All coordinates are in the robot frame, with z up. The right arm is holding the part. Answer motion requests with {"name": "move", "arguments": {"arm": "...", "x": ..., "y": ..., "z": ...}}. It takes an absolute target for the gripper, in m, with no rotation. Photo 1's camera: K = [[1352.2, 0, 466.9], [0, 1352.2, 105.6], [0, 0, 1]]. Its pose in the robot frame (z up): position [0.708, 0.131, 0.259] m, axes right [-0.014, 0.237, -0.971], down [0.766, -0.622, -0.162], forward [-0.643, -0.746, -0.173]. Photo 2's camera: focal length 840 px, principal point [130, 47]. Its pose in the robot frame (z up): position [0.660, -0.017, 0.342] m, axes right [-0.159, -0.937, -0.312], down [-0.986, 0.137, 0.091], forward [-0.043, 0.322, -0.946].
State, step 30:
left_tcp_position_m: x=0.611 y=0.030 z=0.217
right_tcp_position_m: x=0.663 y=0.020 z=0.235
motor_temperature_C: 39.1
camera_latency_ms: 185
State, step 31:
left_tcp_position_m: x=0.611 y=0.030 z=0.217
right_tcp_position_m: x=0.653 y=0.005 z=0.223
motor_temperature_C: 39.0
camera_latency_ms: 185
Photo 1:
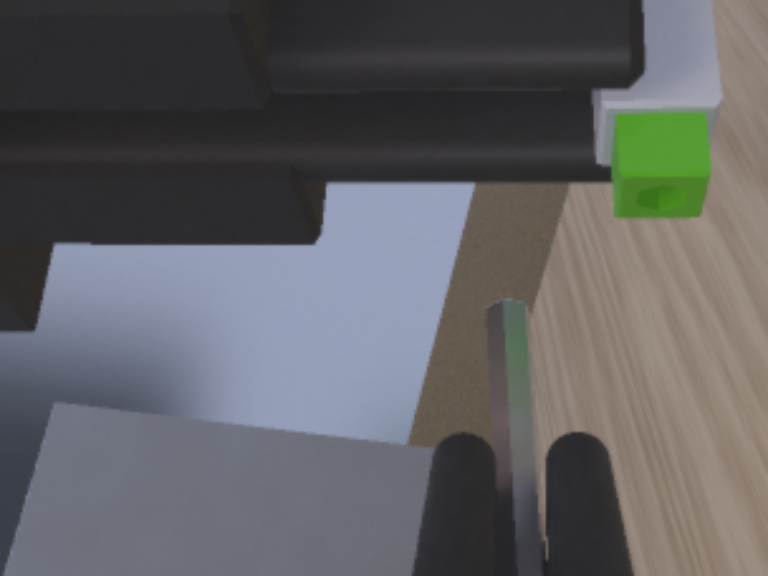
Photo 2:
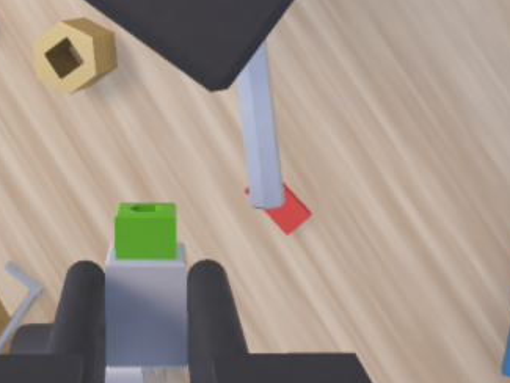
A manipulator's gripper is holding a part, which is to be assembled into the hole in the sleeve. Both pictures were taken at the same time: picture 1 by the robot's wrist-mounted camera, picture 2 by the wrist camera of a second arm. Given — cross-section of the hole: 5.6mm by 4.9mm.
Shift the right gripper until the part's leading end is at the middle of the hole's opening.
{"name": "move", "arguments": {"arm": "right", "x": 0.651, "y": 0.027, "z": 0.213}}

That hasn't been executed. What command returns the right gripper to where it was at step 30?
{"name": "move", "arguments": {"arm": "right", "x": 0.663, "y": 0.020, "z": 0.235}}
